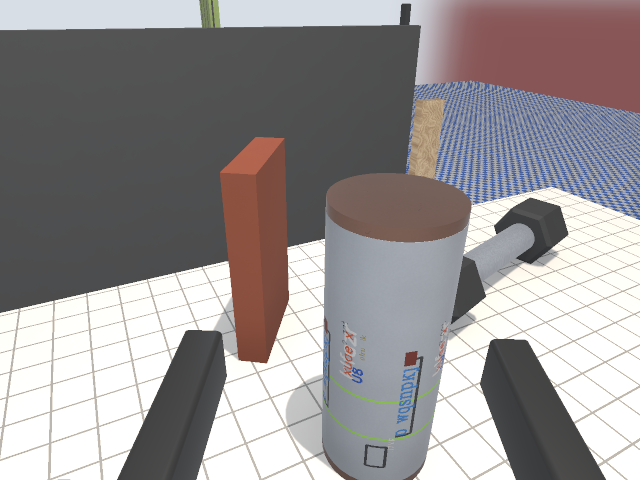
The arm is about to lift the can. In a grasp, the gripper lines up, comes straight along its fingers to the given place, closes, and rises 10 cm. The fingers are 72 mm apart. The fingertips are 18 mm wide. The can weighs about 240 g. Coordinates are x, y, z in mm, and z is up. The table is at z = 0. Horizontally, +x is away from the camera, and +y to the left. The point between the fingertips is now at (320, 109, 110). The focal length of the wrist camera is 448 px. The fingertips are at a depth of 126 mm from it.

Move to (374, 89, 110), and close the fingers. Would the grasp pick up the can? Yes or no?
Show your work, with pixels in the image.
Open fingertips: (303, 256) and (490, 261)
Their height above the table: 110 mm
Way in: clear.
The fingers overlap it by 22 mm from their tips.
Width at the pads: 50 mm
Once gripped, the pads press on it about 15° from head-on.
Weight: about 240 g
Center of mass: (383, 338)
The pads can hold that.
Answer: Yes

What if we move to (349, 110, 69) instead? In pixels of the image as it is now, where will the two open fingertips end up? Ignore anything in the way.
(248, 380) and (437, 386)

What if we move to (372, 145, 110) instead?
(157, 257) and (344, 262)

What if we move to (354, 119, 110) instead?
(217, 284) and (424, 289)
